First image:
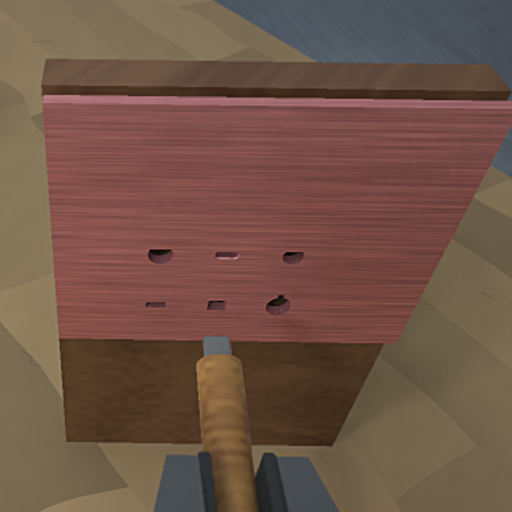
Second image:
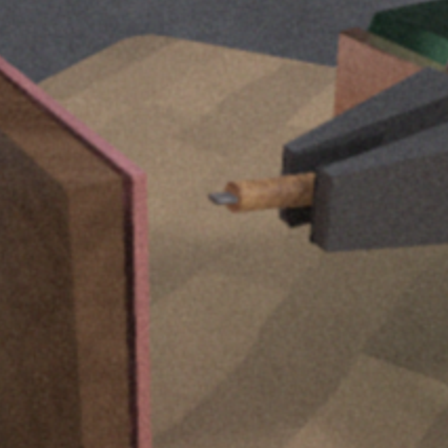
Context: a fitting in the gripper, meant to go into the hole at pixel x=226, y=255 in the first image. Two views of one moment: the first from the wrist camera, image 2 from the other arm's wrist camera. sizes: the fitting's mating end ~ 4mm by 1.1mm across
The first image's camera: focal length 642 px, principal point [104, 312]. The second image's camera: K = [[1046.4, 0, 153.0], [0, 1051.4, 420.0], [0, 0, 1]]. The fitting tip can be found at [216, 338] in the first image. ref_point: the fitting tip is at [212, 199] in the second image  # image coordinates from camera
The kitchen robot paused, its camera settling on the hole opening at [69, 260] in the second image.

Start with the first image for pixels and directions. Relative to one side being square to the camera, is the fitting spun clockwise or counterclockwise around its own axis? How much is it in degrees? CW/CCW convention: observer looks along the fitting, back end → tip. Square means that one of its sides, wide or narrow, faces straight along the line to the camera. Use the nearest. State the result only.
Clockwise, 11 deg
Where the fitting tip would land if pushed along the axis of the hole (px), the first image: [199, 218]
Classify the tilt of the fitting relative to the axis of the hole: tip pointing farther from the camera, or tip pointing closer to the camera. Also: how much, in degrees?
Closer, 7 deg
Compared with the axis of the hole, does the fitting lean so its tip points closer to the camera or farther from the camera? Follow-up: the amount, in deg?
Closer, 7 deg
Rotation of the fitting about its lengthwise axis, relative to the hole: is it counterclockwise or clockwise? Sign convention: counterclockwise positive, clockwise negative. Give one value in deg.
0
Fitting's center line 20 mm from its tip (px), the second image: [297, 190]
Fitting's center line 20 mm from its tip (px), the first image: [228, 467]
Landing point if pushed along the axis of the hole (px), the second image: [80, 232]
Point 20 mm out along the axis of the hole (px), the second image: [161, 236]
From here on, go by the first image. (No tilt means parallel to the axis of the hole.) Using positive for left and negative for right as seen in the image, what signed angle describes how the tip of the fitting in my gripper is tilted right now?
-2°
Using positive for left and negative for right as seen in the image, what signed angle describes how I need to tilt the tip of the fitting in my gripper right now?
2°
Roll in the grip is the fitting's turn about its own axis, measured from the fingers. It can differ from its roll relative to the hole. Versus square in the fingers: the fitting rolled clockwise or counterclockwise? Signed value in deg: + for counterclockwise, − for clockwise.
0
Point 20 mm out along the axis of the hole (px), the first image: [240, 336]
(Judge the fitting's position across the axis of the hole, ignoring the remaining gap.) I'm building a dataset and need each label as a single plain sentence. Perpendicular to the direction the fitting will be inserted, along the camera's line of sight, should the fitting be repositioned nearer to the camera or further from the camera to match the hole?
It should be repositioned further from the camera.
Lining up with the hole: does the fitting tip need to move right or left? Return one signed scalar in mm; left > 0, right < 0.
-3.7
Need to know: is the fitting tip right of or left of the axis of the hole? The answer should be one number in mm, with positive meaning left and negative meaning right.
3.7
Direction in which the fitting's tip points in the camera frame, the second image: [-0.88, 0.18, -0.44]
